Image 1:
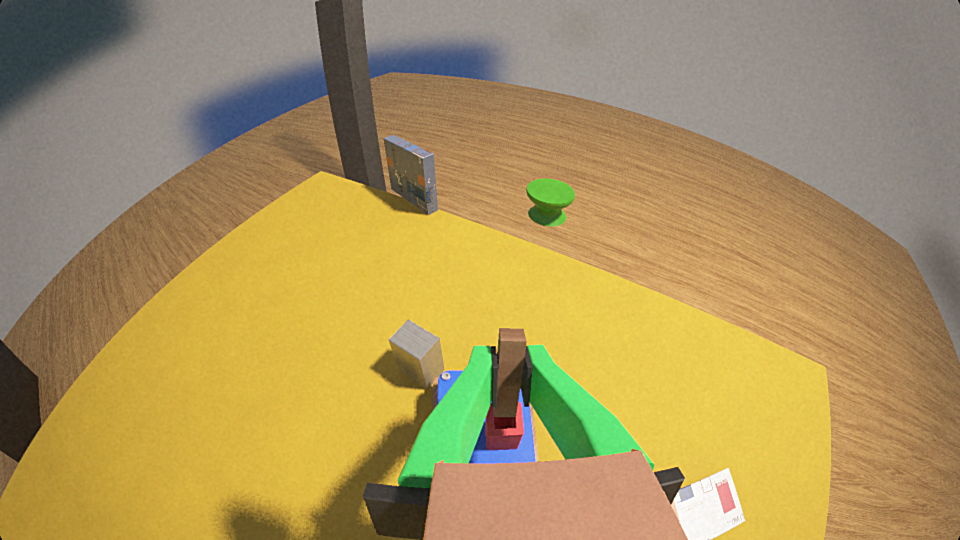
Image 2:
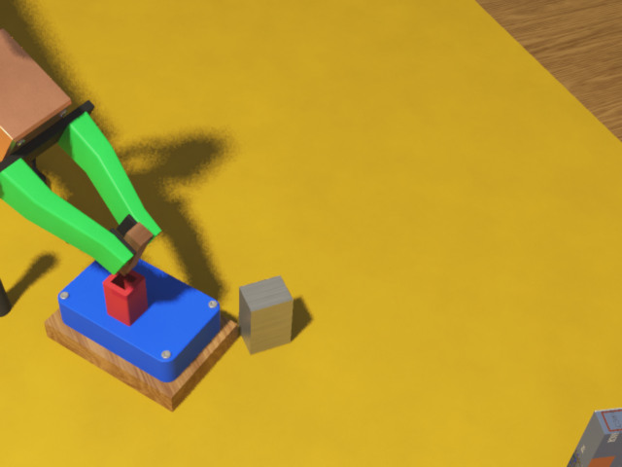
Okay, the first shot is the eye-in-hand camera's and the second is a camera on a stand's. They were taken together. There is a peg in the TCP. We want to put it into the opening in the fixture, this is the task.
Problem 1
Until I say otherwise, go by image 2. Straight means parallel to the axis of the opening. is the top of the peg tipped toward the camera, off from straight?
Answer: yes
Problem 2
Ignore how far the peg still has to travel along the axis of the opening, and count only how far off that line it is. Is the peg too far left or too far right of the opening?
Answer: right
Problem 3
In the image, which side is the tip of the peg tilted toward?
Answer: Left
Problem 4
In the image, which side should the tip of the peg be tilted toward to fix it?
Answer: Right
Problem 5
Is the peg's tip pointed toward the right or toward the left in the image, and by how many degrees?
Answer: Toward the left, 14.7°
